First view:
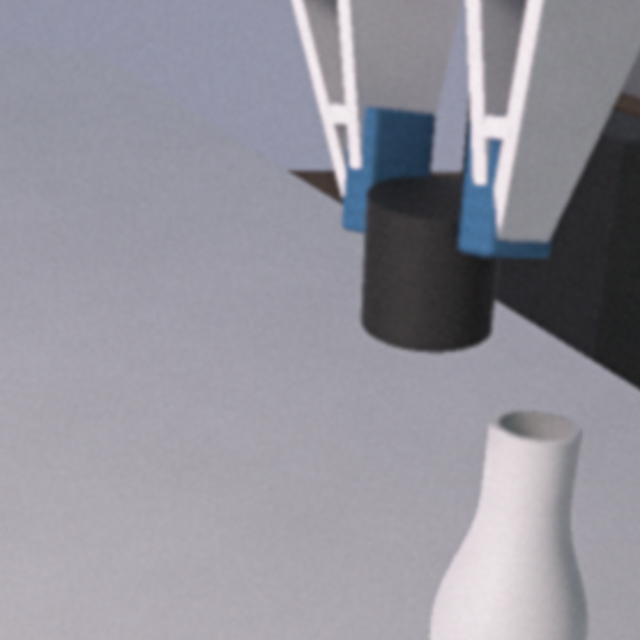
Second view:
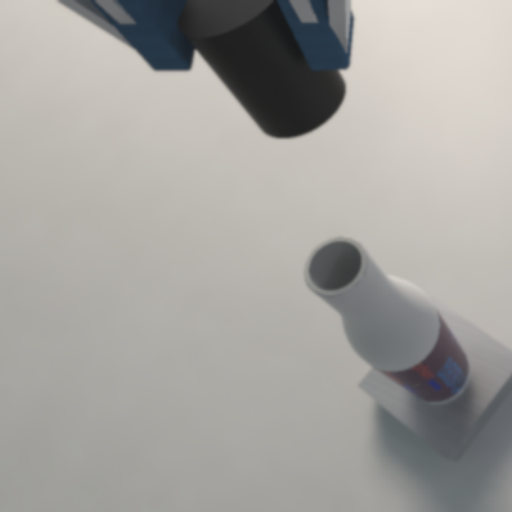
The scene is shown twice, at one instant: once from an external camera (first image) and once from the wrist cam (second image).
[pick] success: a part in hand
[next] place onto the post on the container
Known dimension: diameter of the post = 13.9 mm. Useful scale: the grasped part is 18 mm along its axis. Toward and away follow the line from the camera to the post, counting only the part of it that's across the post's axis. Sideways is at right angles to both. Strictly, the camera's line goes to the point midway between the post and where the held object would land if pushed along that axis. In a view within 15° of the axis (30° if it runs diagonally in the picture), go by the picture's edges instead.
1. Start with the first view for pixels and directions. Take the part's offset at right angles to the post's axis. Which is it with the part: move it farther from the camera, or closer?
Move it farther from the camera, 15.9 mm.

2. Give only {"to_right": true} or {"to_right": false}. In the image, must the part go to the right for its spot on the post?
{"to_right": true}

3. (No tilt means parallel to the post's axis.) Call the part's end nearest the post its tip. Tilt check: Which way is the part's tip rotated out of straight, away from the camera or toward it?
The tip is rotated 6° away from the camera.
